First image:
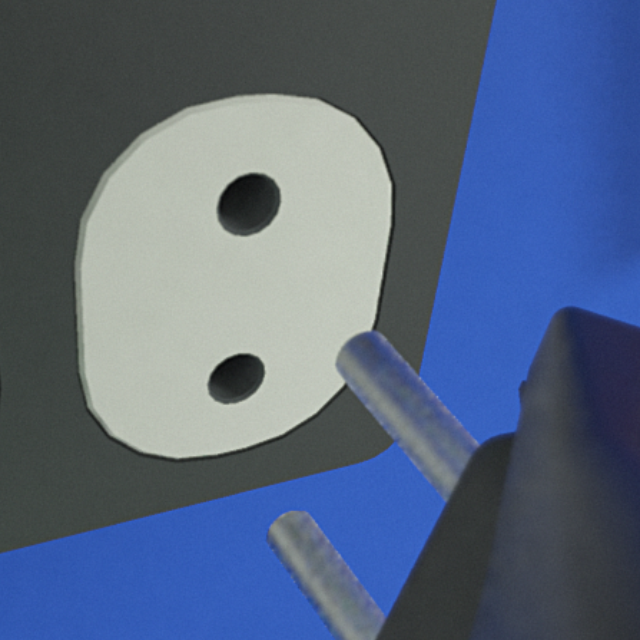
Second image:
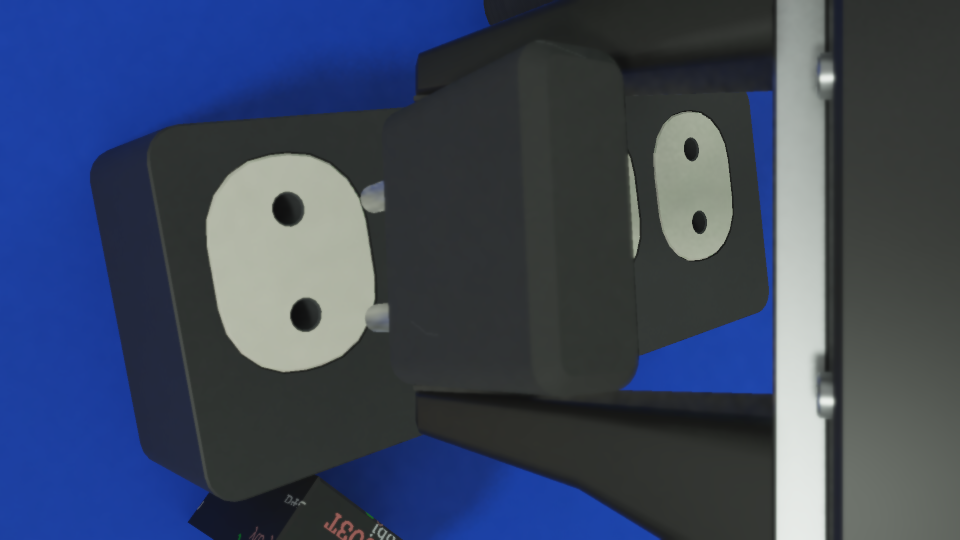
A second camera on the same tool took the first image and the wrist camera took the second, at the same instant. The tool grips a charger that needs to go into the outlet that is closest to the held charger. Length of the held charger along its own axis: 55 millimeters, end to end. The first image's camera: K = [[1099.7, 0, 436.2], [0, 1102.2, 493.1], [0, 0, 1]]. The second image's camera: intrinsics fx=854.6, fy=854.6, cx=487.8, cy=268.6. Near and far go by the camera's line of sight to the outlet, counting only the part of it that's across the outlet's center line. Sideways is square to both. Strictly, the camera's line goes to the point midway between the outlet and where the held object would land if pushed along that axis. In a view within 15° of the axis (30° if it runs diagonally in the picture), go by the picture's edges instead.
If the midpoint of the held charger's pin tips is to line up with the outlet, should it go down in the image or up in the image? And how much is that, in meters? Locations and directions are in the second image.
0.000 m
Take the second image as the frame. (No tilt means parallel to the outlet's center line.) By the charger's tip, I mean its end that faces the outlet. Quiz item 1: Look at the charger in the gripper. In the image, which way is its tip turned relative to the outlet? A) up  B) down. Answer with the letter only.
B
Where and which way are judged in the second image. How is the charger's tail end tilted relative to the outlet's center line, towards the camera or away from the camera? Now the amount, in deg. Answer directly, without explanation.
6° towards
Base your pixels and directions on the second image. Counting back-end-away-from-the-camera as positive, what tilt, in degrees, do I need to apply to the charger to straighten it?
6 degrees
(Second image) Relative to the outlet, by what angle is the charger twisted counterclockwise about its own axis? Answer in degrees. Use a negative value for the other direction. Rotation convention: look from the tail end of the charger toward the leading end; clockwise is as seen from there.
-10
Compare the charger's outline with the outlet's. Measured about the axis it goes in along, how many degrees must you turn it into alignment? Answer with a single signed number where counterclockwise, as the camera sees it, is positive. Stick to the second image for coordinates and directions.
+10 degrees
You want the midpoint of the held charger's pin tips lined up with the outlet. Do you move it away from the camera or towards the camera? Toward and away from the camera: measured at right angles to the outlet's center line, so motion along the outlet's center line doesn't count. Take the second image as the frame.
towards
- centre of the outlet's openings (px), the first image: [242, 297]
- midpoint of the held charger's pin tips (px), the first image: [318, 442]
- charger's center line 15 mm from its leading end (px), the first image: [422, 575]
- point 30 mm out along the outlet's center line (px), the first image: [401, 503]
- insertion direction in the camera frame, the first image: [-0.51, -0.64, 0.58]
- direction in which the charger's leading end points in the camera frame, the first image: [-0.57, -0.68, 0.47]
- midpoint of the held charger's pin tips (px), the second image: [373, 258]
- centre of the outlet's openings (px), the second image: [297, 262]
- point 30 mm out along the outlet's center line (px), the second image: [387, 261]
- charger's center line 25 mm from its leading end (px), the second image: [452, 242]
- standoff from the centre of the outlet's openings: 0.021 m
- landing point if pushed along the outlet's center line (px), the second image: [311, 259]
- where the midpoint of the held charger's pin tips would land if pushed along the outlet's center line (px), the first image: [213, 301]
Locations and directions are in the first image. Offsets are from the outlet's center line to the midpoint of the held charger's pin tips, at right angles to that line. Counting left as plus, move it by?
-2 mm
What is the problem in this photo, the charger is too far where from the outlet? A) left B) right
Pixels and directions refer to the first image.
A
